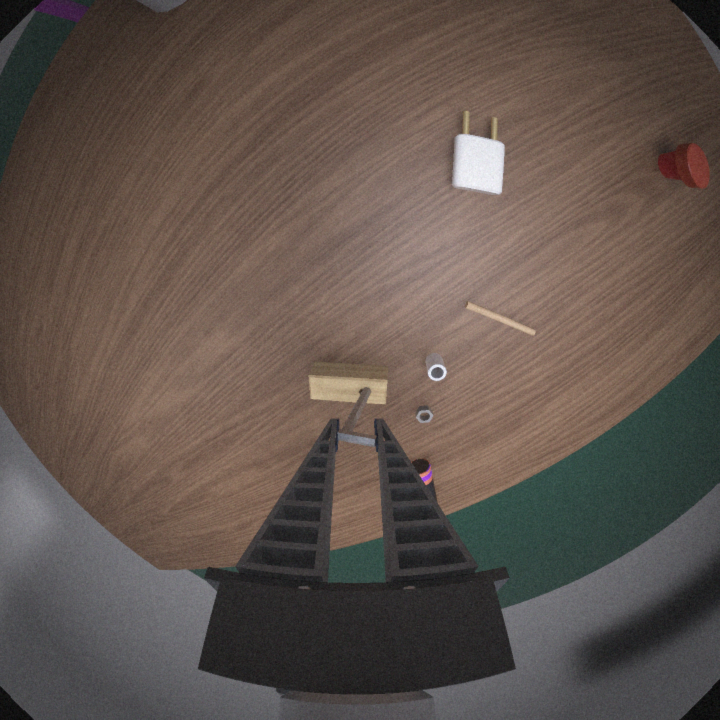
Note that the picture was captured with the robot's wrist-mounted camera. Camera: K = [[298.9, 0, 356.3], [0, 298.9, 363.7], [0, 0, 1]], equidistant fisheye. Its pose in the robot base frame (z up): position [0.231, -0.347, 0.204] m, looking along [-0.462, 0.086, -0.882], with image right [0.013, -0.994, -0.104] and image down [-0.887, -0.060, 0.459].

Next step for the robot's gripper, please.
Tilt the held hex key's rear end 10.3 deg right, pivoting on its tip. Shift the held hex key 0.003 m left and 0.004 m away from the camera. Then guide it straight in.

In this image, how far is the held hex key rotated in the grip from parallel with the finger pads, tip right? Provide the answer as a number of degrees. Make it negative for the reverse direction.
16.1

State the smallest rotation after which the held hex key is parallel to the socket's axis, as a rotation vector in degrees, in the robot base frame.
[10, -1, 0]

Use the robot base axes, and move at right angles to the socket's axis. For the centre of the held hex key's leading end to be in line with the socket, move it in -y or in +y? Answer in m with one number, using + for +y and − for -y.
0.003

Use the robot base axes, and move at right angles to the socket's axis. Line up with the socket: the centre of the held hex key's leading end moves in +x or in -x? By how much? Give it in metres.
-x, 0.004 m

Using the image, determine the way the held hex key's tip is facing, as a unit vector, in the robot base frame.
[-0.03, -0.18, -0.98]

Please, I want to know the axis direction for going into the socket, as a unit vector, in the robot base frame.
[0.00, 0.00, -1.00]

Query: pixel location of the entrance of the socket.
[363, 392]

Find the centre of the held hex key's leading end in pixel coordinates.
[367, 390]

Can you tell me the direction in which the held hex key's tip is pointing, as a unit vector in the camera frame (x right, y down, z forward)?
[0.28, -0.42, 0.86]

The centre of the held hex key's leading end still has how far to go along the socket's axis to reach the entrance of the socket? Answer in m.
0.003 m

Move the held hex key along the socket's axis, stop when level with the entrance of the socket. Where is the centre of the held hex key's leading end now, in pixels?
[367, 388]
